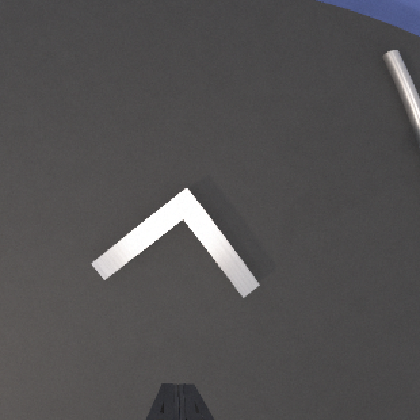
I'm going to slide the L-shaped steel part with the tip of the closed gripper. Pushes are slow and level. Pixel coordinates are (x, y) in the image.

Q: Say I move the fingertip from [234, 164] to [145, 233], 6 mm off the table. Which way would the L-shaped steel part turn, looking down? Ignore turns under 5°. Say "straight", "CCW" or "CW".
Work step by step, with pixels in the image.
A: In the image, it goes mostly left.
The center of mass is at [180, 242].
The push's line passes above the center of mass.
Pushing left, above the center of mass, turns it counterclockwise.
Answer: CCW
